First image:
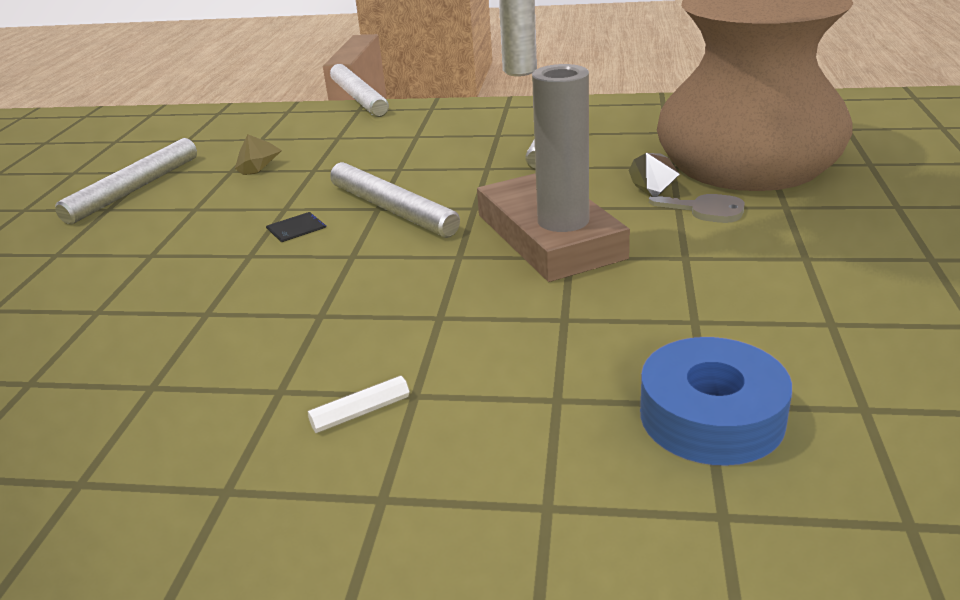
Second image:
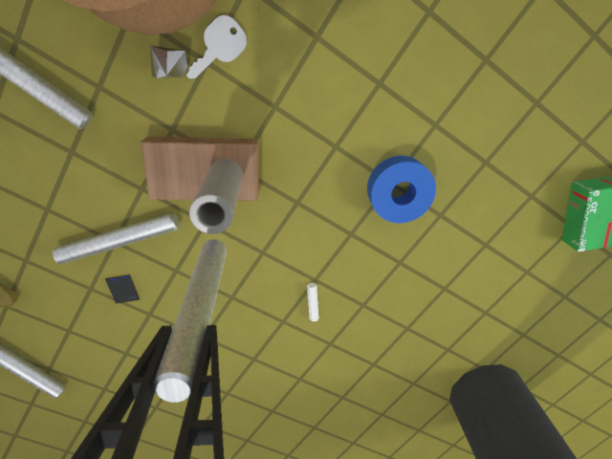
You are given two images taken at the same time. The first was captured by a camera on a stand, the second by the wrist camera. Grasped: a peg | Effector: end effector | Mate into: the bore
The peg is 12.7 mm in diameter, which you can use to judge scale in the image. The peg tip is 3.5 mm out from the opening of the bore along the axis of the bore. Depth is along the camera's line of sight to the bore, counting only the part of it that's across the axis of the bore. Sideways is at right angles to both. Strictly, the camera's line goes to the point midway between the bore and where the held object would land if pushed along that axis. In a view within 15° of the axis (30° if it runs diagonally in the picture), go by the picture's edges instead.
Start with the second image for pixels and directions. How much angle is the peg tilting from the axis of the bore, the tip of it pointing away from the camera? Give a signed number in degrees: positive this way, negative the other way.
0
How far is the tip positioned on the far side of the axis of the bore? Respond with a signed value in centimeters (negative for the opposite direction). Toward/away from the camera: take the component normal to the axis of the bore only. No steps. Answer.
1.60
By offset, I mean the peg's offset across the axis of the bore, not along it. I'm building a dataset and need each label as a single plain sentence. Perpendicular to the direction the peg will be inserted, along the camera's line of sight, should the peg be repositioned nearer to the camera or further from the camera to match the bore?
It should be repositioned nearer to the camera.
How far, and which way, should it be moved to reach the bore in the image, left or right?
6.9 mm left
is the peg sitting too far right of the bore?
yes
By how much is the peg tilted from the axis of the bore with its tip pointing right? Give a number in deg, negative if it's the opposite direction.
0
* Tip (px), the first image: (519, 72)
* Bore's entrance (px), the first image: (560, 72)
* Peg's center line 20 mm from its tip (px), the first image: (517, 16)
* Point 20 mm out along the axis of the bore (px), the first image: (559, 18)
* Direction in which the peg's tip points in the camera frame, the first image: [0.07, 0.85, 0.53]
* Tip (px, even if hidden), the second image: (214, 249)
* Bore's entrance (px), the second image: (211, 215)
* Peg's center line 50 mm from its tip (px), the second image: (196, 310)
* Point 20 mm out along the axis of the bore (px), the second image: (204, 233)
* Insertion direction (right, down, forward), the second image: [-0.06, -0.44, 0.89]
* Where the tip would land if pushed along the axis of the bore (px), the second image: (215, 245)
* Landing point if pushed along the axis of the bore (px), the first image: (520, 81)
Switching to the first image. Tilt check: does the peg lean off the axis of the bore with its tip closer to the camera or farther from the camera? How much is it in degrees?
0°
